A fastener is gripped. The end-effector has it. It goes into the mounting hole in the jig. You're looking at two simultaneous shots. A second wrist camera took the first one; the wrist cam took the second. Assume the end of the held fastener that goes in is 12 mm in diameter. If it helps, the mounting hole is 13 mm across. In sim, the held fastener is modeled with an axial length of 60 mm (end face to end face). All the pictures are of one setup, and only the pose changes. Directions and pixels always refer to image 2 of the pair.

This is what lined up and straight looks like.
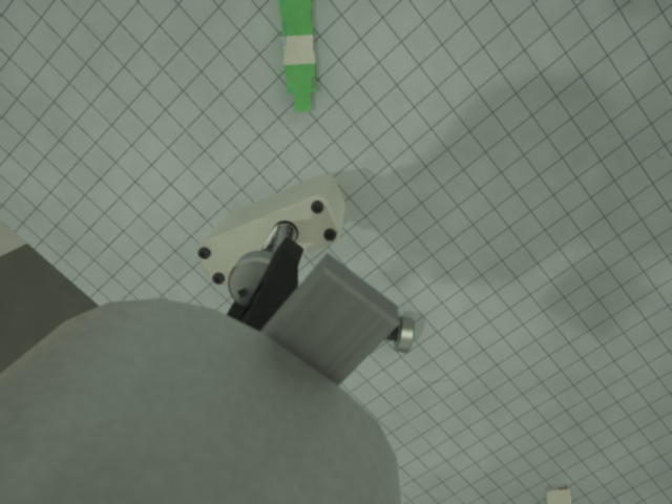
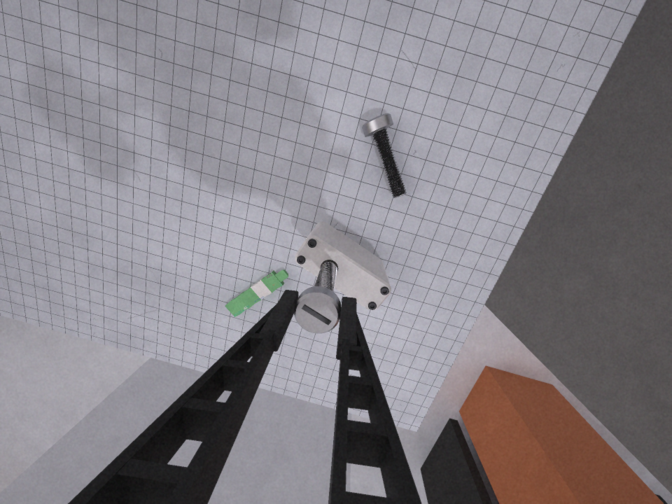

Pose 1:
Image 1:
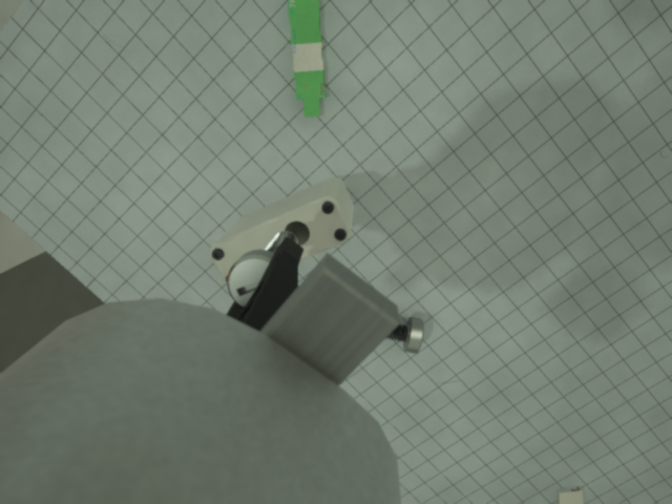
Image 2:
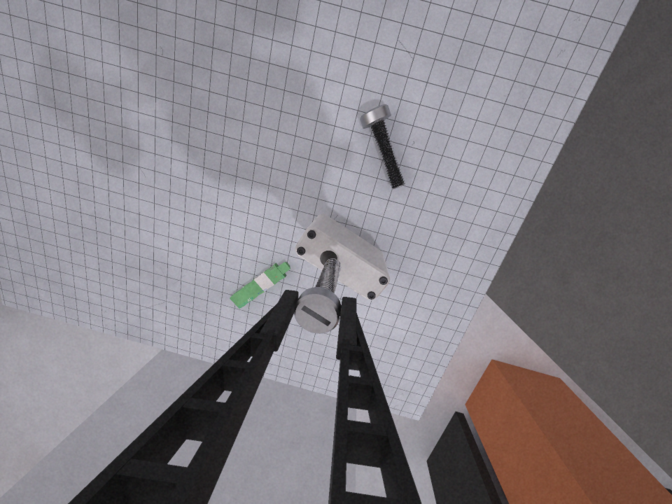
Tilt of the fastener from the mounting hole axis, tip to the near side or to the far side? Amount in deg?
Near side, 2.7 degrees

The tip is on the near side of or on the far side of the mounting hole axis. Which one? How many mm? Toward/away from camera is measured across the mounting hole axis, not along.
Far side, 1 mm

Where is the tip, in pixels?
x=333, y=265

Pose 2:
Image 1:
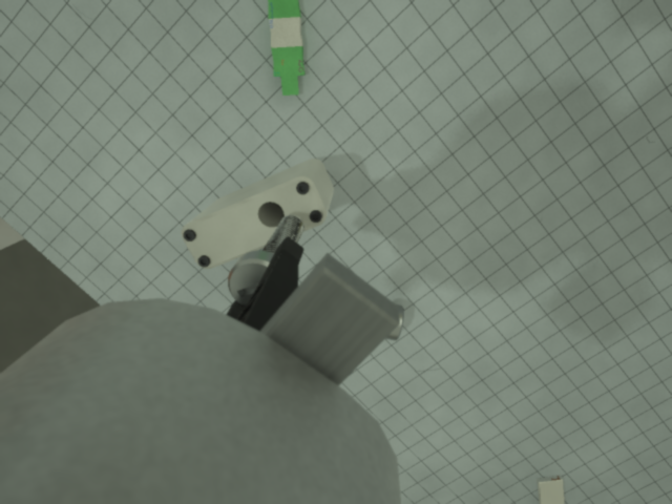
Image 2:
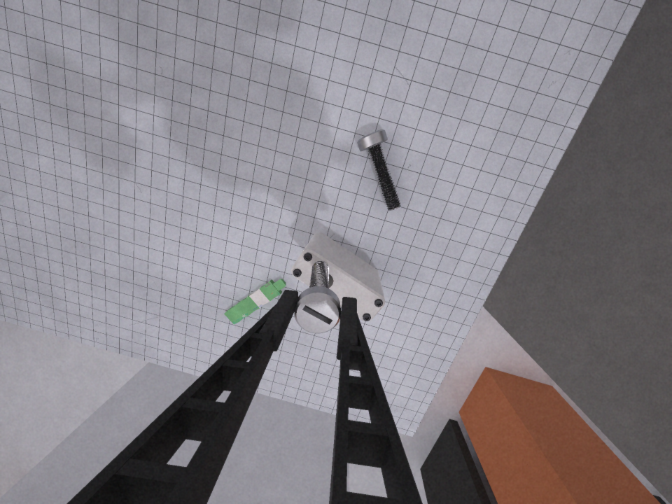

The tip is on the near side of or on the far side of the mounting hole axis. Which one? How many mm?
Near side, 10 mm

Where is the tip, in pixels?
x=320, y=268

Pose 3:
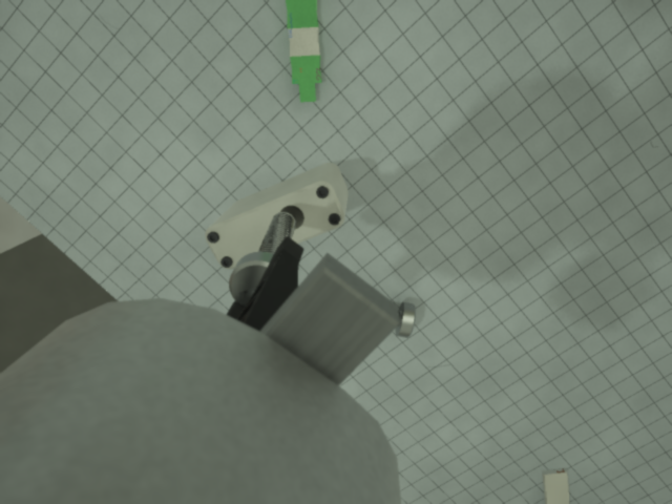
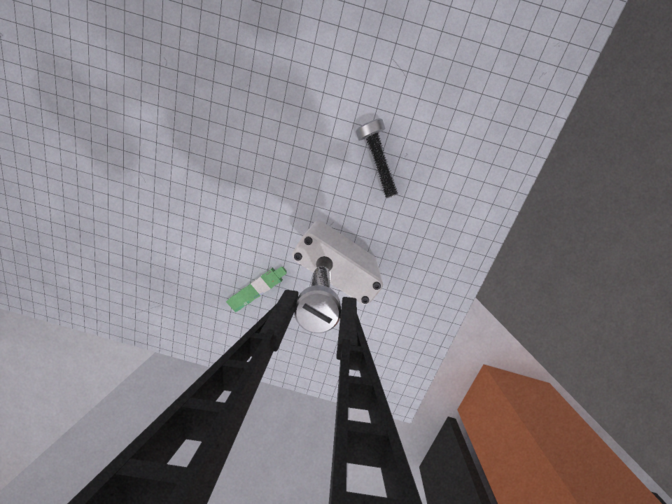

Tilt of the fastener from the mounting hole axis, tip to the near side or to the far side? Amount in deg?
Far side, 5.4 degrees

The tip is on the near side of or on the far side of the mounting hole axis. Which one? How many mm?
Far side, 2 mm

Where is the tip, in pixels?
x=321, y=273
